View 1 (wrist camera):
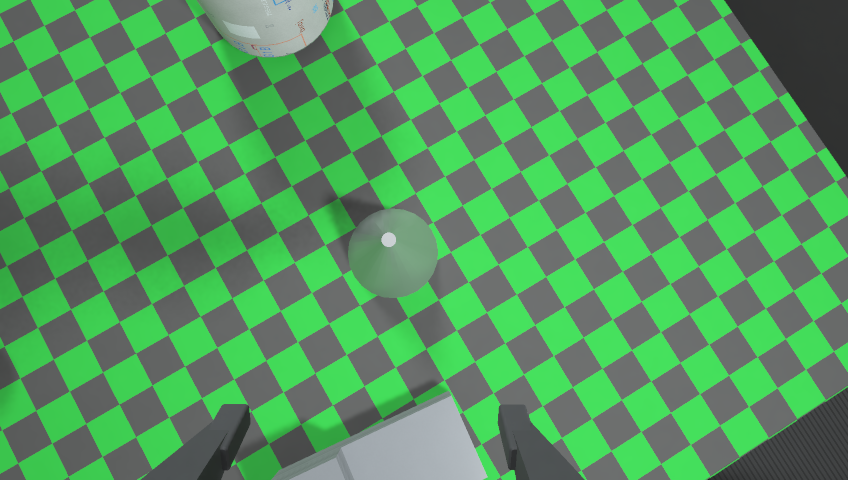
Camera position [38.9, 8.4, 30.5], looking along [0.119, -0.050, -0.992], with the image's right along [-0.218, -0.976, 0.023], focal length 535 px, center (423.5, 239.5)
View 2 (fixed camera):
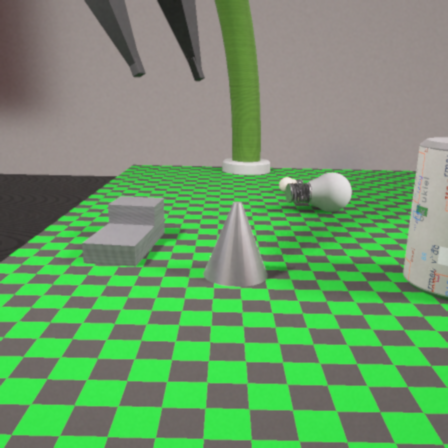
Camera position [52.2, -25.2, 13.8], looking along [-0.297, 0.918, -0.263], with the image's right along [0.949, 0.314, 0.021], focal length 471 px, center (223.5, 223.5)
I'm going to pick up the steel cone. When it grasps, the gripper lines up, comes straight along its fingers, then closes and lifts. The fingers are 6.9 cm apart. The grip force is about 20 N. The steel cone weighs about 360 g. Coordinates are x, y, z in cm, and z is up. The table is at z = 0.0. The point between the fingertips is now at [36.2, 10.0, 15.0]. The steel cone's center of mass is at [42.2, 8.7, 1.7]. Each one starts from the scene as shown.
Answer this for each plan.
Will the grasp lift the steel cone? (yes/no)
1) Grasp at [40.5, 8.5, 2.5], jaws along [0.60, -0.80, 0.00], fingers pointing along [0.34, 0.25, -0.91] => no
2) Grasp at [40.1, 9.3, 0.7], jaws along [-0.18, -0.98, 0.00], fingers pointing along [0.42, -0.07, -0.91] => no
